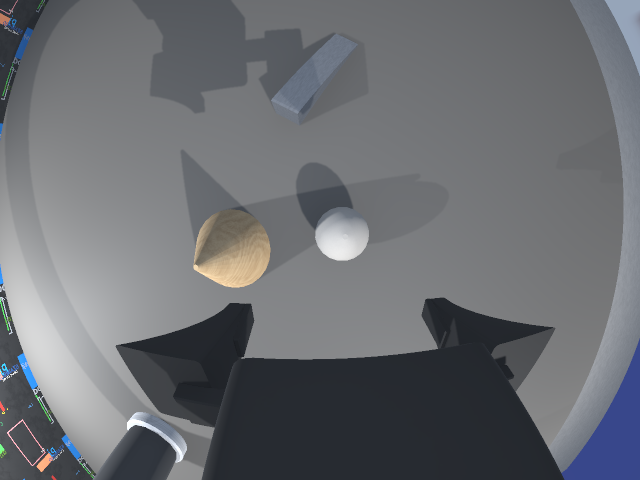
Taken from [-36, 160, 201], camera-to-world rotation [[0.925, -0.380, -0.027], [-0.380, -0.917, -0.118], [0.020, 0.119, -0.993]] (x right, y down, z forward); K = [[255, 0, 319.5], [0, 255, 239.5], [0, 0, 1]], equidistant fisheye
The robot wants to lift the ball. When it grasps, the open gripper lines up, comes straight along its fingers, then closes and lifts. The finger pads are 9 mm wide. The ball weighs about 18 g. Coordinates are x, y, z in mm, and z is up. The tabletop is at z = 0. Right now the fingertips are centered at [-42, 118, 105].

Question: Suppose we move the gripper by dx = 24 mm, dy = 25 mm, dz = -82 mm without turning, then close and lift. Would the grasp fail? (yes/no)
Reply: no

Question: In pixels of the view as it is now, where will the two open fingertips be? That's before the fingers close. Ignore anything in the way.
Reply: [295, 222] and [395, 222]

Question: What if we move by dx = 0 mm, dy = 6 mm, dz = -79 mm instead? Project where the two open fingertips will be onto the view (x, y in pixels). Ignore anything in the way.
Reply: [275, 260] and [376, 259]

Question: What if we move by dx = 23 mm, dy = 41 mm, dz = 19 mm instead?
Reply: [250, 192] and [467, 195]

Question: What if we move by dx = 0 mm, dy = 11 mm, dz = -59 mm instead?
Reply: [267, 260] and [381, 258]

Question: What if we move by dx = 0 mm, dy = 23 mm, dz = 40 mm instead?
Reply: [179, 292] and [460, 288]

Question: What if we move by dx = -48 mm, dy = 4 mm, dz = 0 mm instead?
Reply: [165, 332] and [316, 342]

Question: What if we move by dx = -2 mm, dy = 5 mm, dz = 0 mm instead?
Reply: [242, 302] and [415, 298]

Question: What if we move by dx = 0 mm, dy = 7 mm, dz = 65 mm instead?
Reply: [163, 405] and [523, 382]

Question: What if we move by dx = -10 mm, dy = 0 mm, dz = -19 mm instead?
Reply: [244, 303] and [390, 301]
